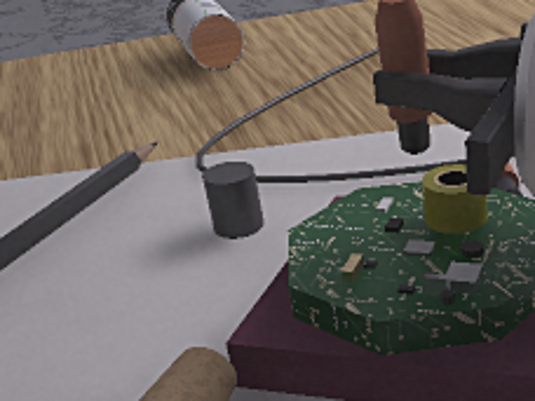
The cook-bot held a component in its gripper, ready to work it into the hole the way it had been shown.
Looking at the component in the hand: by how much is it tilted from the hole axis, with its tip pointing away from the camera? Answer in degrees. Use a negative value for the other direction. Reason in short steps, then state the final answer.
Tip at x=416, y=148
30 mm back along its center line: x=404, y=65
If it were straight, that would be at x=409, y=60
The difference has a component of 3.9 px closer to the camera
At about 1.08 px/mm, that's 3.9 / 1.08 = 3.6 mm
Its rear end leans asin(3.6 / 30) = 7° that way, so its tip points farther from the camera
So: 7

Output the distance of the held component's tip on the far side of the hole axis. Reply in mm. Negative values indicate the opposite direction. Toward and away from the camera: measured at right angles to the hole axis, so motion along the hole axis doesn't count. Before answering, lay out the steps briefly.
Tip at x=416, y=148, hole at x=454, y=178
Gap along the axis ≈ 9.4 mm
Pushed straight in, it lands at x=418, y=174
Its miss has a component of 6.6 px farther from the camera
Scale that way ≈ 1.32 px/mm
Offset = 6.6 / 1.32 = 5.0 mm
So: 5.0

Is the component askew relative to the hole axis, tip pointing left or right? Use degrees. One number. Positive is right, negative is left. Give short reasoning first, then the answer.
Tip at x=416, y=148
30 mm back along its center line: x=404, y=65
If it were straight, that would be at x=409, y=60
The difference has a component of 4.5 px left
At about 3.21 px/mm, that's 4.5 / 3.21 = 1.4 mm
Its rear end leans asin(1.4 / 30) = 3° that way, so its tip points right
So: 3
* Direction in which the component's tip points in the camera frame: [0.09, 0.76, 0.65]
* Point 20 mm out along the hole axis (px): x=450, y=122
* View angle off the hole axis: 64 deg
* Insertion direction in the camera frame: [0.05, 0.83, 0.55]
